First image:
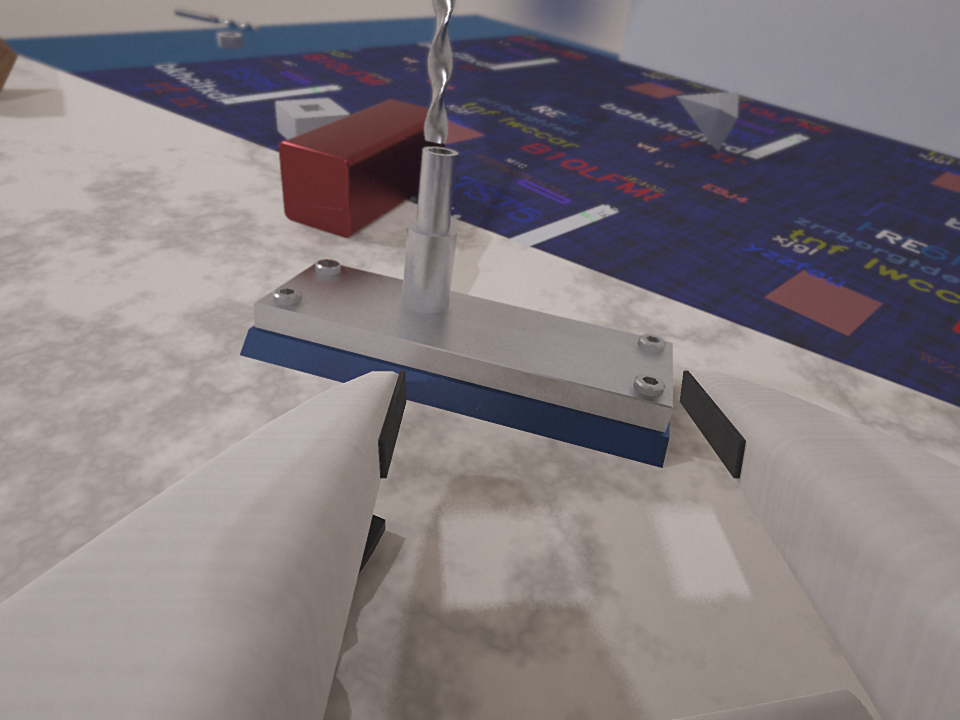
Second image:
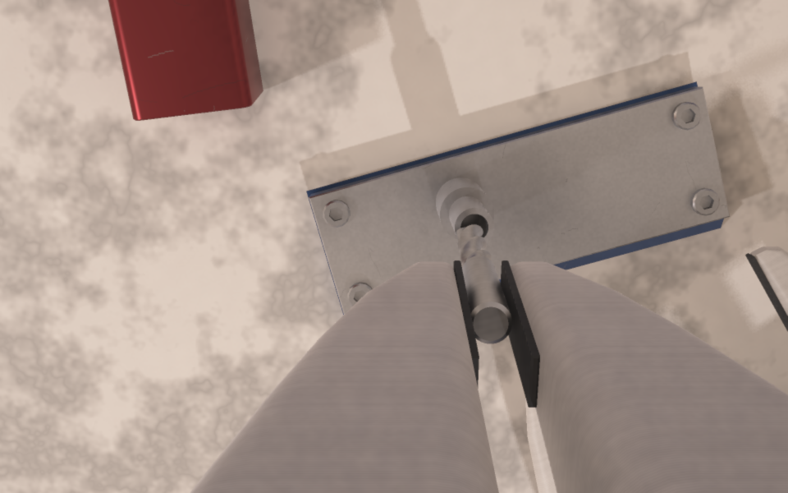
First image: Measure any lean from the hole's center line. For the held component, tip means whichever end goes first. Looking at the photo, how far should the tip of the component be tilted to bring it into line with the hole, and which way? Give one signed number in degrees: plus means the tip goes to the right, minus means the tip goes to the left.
-2°
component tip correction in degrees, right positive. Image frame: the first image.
-2
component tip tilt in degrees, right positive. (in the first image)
2
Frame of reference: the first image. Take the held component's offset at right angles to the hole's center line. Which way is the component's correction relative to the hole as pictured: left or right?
Right
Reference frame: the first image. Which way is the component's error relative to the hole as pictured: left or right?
Left
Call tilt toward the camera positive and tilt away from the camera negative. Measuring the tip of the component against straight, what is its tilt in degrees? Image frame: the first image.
+2°
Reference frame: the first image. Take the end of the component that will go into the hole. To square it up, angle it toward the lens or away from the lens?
Away from the lens
